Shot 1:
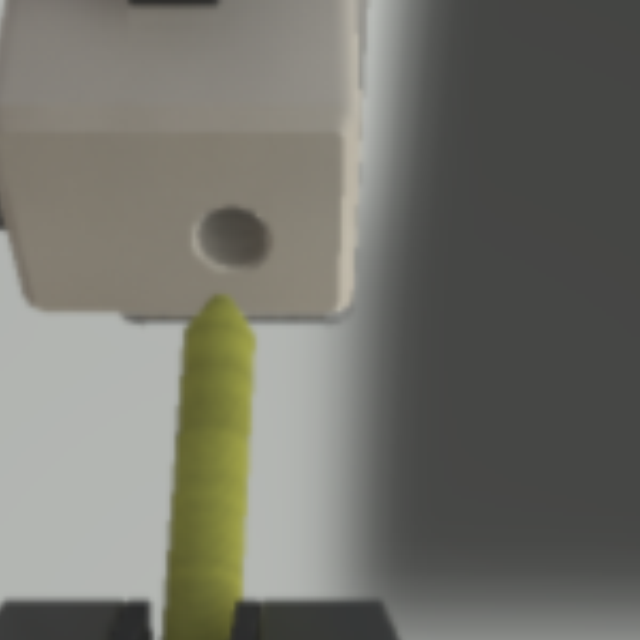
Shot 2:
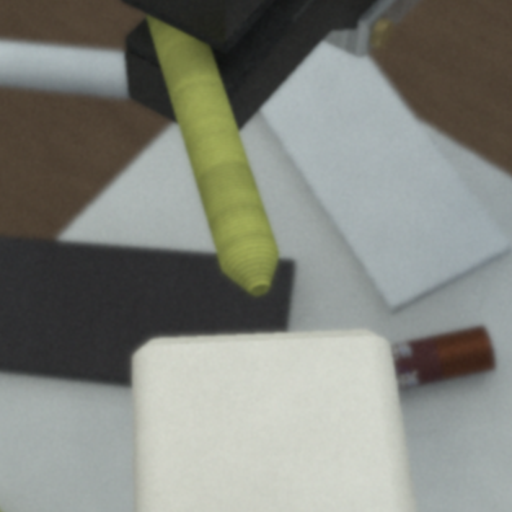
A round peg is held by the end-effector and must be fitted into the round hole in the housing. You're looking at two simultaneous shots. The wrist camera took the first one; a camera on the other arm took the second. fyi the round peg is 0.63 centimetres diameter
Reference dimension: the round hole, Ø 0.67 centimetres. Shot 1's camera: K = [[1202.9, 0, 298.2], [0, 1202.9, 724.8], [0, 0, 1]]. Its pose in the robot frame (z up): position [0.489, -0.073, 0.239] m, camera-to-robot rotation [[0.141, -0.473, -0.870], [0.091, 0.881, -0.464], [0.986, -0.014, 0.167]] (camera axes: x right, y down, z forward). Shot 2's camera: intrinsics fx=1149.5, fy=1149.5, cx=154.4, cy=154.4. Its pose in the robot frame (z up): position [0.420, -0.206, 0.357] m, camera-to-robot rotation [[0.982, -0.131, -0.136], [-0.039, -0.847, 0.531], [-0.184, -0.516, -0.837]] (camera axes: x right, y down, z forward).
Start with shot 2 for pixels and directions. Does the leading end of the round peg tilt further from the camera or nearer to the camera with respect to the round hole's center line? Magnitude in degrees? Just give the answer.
1° nearer
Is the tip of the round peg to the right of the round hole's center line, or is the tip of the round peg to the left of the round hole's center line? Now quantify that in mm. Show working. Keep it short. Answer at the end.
Leading end at (259,290), round hole at (242,385)
Gap along the axis ≈ 10.7 mm
Pushed straight in, it lands at (268,386)
Its miss has a component of 25.4 px to the right
Scale that way ≈ 10.41 px/mm
Offset = 25.4 / 10.41 = 2.4 mm
Answer: 2.4 mm right
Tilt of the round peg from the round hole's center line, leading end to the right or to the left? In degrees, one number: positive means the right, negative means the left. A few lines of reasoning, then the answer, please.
Leading end at (259,290)
30 mm back along its center line: (193,80)
If it were straight, that would be at (240,69)
The difference has a component of 47.6 px to the left
At about 8.48 px/mm, that's 47.6 / 8.48 = 5.6 mm
Its tail end leans asin(5.6 / 30) = 11° that way, so its leading end points to the right
Answer: 11
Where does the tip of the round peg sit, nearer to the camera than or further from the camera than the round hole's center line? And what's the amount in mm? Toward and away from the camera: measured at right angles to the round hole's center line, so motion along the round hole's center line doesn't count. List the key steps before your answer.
Shot 2: leading end at (259,290), round hole at (242,385)
Shot 1: leading end at (221,301), round hole at (232,241)
Let g be the gap along the axis, d the offset away from shot 2's camera, and s the offset to the right in shot 2
s ≈ 2.4 mm
In shot 2 it looks 9.4 mm out along the axis: 0.9 g - 0.43 d + 0.01 s = 9.4
In shot 1 it looks -0.7 mm across the axis (right is positive): -1.0 d - 0.02 s = -0.7
Solving: g = 10.7 mm, d = 0.7 mm
Answer: 0.7 mm further
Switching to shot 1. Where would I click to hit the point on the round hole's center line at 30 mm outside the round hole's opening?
(222,490)
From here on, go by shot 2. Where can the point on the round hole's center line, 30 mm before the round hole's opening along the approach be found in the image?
(224,139)
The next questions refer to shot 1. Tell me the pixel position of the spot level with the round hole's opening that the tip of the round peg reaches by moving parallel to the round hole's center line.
(225,219)
